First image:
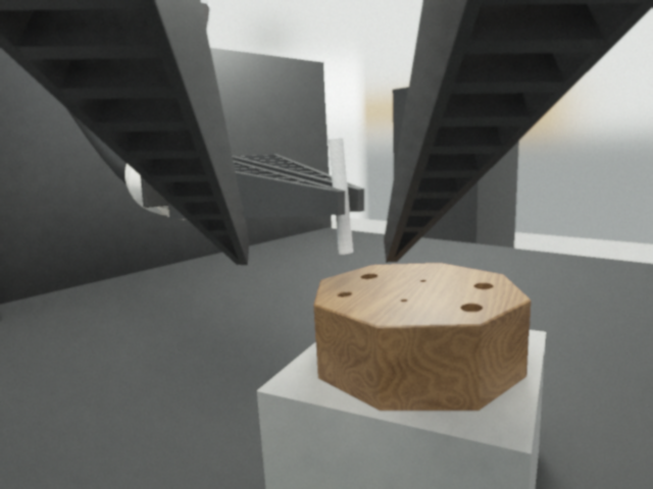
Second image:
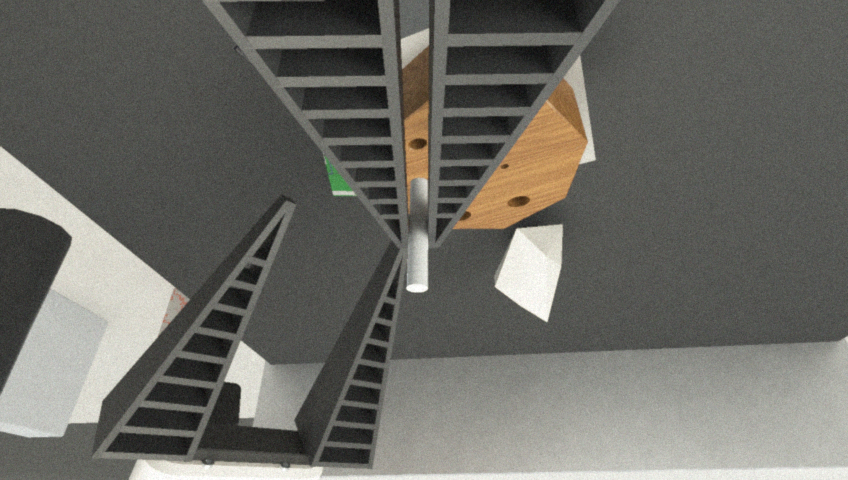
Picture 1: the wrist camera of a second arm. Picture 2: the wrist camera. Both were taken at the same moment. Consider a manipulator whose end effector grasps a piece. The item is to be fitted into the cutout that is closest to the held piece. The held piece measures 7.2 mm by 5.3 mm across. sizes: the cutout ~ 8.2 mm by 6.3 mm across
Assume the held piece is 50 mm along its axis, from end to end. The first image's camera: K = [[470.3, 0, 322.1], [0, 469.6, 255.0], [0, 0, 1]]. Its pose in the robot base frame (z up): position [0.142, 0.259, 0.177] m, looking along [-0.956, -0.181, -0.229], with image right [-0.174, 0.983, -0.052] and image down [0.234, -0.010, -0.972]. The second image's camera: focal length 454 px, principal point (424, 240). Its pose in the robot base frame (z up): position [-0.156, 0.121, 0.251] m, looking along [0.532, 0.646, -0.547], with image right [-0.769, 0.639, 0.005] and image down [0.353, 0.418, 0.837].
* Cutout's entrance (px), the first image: (344, 294)
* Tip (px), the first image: (345, 252)
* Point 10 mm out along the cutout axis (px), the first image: (343, 273)
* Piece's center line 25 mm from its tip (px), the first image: (341, 197)
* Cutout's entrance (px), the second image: (417, 144)
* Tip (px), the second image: (419, 182)
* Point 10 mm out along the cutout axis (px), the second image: (417, 161)
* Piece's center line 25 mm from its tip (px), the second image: (418, 230)
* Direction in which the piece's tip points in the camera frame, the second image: [0.01, -0.81, 0.59]
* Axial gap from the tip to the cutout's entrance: 19.9 mm
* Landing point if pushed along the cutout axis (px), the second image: (419, 147)
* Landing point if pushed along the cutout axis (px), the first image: (347, 294)
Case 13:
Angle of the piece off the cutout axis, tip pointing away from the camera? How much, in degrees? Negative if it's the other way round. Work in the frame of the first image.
-2
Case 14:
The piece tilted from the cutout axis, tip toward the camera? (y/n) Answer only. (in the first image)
Yes
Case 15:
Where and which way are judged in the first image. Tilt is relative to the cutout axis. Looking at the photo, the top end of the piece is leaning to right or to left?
left
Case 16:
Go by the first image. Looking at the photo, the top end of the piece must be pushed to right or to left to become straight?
right
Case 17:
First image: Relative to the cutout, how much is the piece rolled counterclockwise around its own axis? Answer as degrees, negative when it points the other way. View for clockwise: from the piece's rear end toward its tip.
-23
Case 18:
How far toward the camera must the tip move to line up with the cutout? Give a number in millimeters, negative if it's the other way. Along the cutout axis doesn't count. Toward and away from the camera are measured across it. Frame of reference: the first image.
-0.7
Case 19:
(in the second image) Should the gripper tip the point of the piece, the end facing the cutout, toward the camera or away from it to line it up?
Toward the camera
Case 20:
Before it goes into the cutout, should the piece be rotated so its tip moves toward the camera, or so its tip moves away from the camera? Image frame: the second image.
It should be rotated so its tip moves toward the camera.
